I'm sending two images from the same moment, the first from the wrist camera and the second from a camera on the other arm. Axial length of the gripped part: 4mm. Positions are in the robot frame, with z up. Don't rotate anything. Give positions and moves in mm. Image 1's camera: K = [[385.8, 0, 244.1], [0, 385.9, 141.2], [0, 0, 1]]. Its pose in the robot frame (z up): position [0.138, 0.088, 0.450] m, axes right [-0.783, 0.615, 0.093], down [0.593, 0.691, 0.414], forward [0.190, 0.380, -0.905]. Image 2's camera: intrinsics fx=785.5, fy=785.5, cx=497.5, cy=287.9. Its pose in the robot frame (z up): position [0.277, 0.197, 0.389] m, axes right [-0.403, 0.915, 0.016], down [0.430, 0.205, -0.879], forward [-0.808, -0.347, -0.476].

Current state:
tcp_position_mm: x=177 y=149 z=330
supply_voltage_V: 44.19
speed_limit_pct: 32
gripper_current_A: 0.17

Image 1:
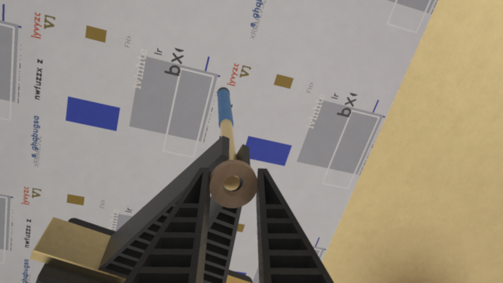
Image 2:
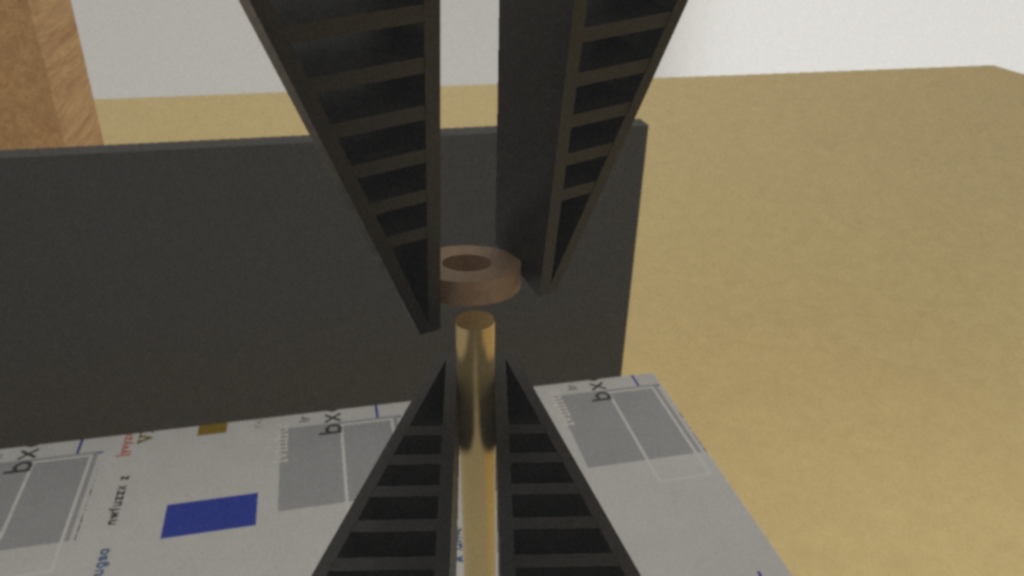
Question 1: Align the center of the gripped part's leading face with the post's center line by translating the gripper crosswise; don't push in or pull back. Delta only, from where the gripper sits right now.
x=2 y=2 z=0
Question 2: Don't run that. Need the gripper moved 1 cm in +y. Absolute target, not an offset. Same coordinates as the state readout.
x=177 y=159 z=330
